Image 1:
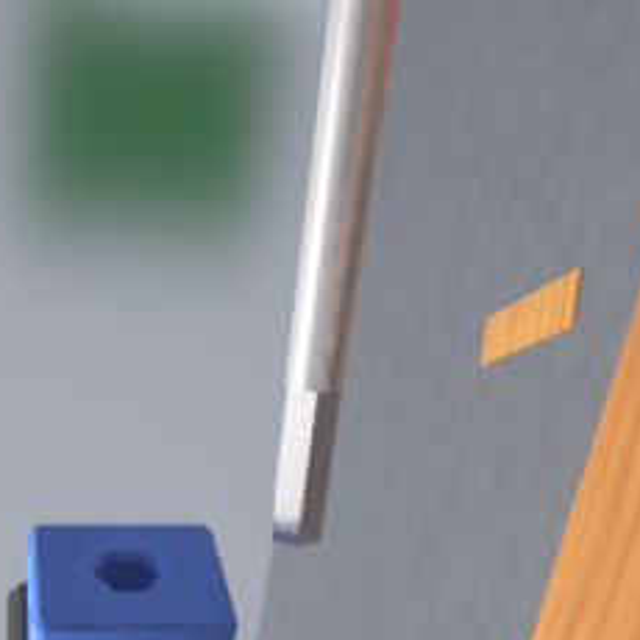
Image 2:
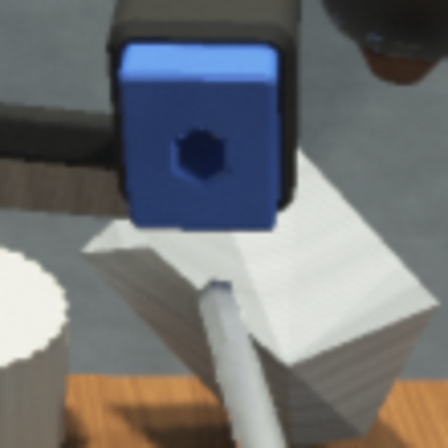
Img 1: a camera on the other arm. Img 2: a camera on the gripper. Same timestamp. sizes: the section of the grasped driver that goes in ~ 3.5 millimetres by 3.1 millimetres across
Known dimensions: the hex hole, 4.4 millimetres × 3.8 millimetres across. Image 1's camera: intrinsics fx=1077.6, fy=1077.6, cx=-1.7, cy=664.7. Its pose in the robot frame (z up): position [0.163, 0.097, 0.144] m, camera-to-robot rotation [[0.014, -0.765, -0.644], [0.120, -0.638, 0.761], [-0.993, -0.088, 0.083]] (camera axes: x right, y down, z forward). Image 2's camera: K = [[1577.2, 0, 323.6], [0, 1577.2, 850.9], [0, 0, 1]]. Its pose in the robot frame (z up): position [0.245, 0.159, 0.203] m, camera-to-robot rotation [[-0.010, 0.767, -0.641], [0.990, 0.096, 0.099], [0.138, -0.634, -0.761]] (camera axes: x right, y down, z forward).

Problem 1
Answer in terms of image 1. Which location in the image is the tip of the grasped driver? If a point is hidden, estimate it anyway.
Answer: (294, 538)
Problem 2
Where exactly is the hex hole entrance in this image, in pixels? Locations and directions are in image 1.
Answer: (128, 570)
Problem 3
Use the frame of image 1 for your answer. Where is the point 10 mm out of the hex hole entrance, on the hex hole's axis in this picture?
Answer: (140, 433)
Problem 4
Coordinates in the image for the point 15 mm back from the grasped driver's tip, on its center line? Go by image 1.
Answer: (326, 300)
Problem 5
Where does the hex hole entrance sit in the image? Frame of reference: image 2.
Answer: (200, 157)
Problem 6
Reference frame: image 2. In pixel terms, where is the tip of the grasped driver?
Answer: (216, 295)
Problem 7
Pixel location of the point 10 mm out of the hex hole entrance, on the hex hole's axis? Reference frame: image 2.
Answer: (192, 220)
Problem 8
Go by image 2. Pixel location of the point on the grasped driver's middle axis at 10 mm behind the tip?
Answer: (235, 360)
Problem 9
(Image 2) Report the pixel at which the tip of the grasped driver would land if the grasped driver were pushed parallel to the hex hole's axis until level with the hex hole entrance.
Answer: (217, 284)
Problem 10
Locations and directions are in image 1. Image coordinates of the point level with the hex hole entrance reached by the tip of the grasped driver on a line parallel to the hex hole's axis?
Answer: (290, 561)
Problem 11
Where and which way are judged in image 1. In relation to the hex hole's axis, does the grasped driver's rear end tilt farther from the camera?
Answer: Yes
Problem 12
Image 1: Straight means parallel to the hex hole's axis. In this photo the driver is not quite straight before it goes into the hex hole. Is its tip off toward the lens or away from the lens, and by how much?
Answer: Toward the lens, 11°
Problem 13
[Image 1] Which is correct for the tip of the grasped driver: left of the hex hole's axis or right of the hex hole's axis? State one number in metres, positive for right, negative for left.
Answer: 0.0104
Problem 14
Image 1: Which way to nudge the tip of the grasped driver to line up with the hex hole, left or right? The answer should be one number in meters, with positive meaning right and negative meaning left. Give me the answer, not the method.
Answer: -0.0104
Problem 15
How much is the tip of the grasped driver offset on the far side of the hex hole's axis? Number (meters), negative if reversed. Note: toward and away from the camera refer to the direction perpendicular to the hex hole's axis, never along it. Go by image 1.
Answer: 0.0035
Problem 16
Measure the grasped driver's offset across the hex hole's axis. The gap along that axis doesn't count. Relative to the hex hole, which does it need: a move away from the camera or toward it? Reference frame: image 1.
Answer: toward
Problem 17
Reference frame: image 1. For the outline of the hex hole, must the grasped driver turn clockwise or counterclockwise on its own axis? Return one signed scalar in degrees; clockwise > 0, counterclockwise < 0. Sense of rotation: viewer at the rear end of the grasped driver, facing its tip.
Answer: 19
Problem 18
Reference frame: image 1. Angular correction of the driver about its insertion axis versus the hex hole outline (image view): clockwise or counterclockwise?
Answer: clockwise
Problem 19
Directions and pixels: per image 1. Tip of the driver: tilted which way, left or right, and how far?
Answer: 3° to the right
